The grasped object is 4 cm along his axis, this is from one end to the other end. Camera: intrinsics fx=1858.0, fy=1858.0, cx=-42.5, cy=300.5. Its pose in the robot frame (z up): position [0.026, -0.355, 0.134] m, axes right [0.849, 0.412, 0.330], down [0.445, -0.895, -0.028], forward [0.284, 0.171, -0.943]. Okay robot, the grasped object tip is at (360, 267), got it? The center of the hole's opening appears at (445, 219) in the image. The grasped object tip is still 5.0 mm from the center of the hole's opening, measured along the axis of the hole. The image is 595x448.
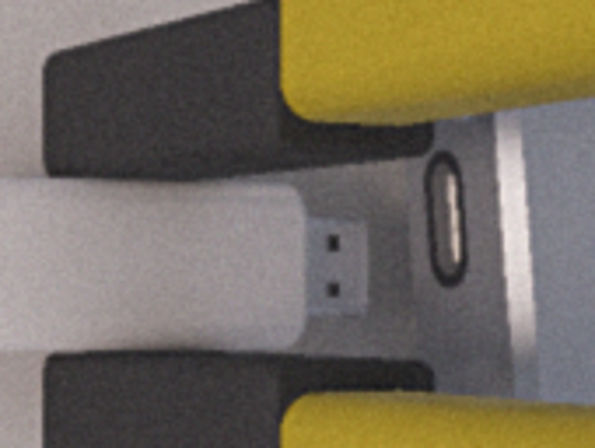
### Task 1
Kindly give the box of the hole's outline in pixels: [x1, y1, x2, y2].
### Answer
[432, 163, 459, 274]

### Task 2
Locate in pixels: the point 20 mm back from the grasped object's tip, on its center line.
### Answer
(137, 265)

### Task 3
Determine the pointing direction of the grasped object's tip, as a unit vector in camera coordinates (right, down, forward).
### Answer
[0.93, 0.00, 0.36]

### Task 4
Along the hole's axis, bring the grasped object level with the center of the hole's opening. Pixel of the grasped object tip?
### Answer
(413, 263)

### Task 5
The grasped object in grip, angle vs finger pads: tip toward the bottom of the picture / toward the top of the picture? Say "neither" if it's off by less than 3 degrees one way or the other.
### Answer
neither

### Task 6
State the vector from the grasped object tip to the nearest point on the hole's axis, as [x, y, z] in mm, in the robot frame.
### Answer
[-1.6, 2.8, 5.0]

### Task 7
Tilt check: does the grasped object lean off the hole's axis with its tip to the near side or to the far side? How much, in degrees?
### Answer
1.7 degrees to the far side

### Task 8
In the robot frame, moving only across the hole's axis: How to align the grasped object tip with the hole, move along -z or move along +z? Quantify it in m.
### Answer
0.0050 m +z

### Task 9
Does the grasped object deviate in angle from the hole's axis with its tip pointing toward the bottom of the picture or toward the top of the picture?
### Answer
down

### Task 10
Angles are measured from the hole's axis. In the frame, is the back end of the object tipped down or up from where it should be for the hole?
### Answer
up

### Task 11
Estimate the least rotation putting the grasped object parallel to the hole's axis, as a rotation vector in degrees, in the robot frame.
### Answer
[1, -2, 4]

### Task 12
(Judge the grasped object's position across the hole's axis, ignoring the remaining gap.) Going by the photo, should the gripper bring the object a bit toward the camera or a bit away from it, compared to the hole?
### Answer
A bit toward the camera, 4.9 mm.
